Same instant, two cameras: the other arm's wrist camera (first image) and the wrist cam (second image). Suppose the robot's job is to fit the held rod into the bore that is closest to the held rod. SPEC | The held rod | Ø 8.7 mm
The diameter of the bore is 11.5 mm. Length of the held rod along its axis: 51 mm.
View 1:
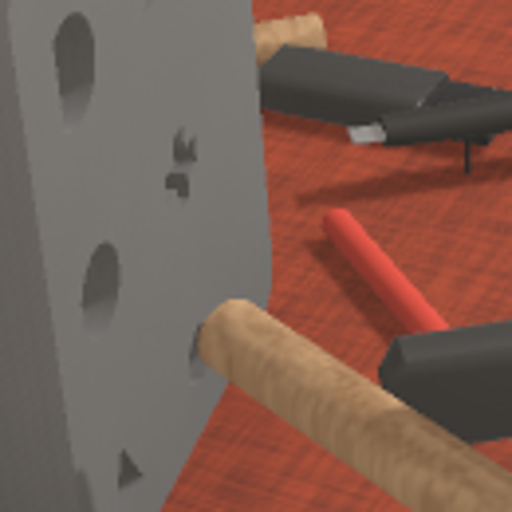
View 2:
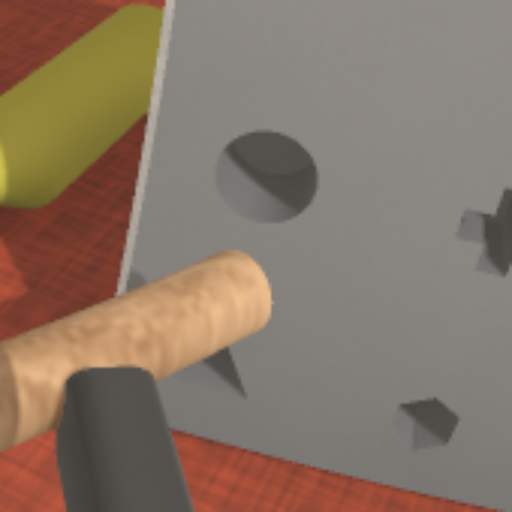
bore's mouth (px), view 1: (101, 290)
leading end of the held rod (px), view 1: (225, 331)
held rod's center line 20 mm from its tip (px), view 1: (336, 407)
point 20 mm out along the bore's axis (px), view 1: (266, 311)
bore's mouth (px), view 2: (266, 178)
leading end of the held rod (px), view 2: (243, 289)
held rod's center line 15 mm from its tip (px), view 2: (128, 342)
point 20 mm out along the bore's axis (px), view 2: (234, 288)
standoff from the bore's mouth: 15 mm
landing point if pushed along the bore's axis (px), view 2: (265, 211)
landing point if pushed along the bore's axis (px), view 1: (107, 316)
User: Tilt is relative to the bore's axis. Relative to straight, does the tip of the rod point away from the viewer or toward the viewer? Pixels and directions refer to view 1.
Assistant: away
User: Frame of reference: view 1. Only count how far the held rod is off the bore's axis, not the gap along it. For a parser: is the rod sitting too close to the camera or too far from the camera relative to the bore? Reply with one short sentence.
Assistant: It is too far from the camera.
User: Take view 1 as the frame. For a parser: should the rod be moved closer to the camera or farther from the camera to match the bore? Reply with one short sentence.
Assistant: It should be moved closer to the camera.
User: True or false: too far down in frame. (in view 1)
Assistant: True
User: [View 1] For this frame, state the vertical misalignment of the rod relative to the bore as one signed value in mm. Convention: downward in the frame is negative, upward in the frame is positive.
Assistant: -3 mm
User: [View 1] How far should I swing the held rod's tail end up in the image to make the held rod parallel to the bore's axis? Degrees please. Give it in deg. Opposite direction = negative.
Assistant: 19
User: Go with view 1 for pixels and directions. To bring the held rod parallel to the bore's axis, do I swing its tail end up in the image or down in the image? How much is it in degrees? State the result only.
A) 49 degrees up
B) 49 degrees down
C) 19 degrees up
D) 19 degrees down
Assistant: C
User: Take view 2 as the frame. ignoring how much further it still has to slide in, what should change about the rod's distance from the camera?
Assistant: make it closer
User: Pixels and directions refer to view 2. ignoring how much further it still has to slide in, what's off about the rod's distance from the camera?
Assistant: it's too far
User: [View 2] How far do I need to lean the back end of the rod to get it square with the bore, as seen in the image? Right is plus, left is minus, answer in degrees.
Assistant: 35°
